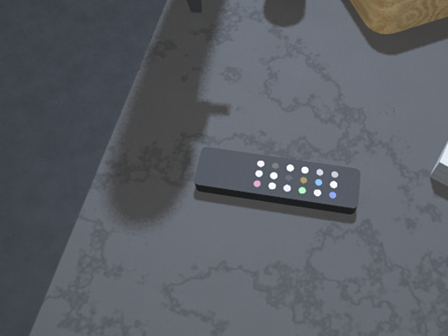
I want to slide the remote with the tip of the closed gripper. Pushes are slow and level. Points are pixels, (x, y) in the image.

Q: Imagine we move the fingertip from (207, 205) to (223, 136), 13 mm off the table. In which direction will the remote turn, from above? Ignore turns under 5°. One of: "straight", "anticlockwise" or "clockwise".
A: clockwise
